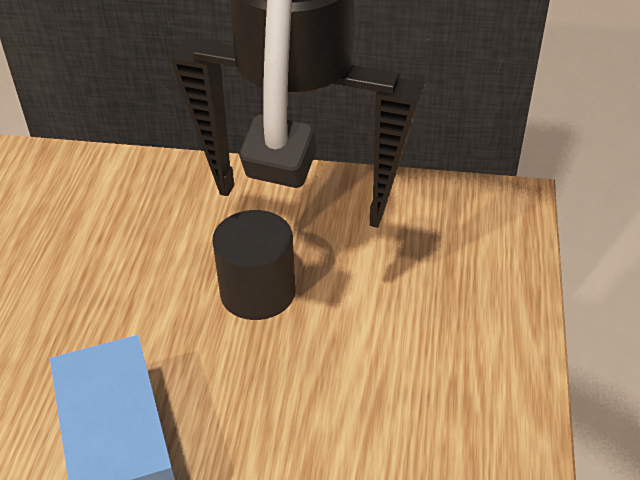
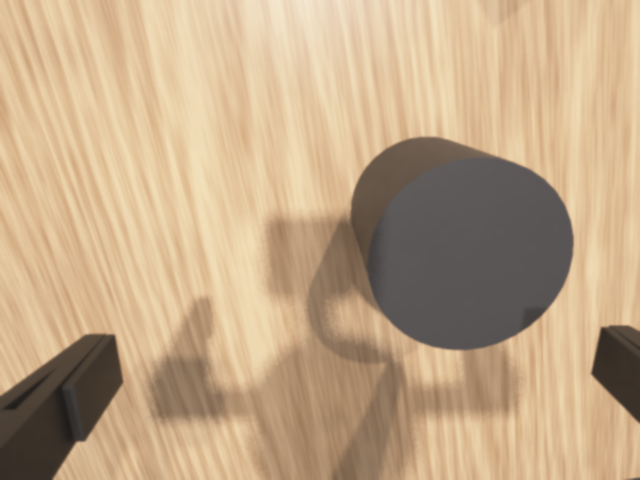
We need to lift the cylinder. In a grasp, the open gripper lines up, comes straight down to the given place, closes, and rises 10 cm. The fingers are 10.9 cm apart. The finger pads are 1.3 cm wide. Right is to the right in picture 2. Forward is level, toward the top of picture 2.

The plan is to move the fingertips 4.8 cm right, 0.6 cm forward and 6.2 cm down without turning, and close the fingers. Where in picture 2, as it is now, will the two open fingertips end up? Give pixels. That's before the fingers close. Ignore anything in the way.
(323, 245) and (624, 241)

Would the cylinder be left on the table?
No

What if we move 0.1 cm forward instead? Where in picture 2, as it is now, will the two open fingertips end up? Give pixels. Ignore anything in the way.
(120, 355) and (594, 347)

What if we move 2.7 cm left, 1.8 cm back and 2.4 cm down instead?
(70, 364) and (441, 358)
